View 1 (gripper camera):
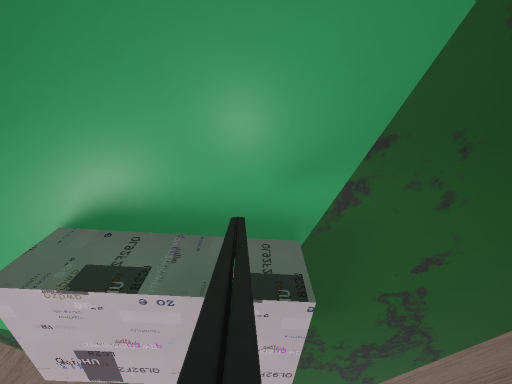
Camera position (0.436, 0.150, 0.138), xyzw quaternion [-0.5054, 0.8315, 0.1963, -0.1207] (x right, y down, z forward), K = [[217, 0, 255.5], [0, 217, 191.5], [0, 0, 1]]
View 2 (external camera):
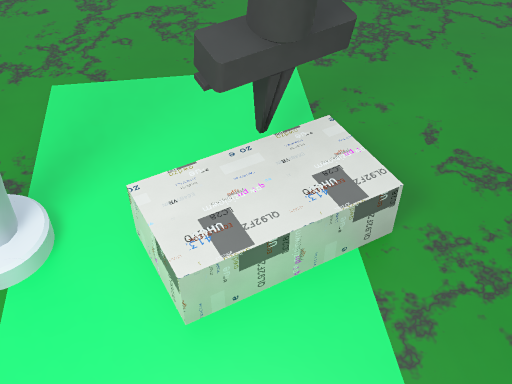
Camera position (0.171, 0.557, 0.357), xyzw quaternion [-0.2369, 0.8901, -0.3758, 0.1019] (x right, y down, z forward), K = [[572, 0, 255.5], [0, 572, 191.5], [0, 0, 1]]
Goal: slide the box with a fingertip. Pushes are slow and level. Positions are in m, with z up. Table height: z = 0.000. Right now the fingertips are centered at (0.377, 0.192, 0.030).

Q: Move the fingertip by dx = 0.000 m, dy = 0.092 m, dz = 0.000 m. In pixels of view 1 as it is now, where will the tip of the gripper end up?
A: (119, 272)

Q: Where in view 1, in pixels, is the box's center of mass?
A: (175, 308)

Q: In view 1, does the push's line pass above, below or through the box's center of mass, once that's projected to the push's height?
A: Above it

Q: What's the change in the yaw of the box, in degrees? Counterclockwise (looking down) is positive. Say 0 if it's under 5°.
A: 13

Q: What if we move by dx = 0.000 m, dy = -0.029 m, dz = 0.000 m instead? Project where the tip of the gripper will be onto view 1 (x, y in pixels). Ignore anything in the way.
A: (282, 200)
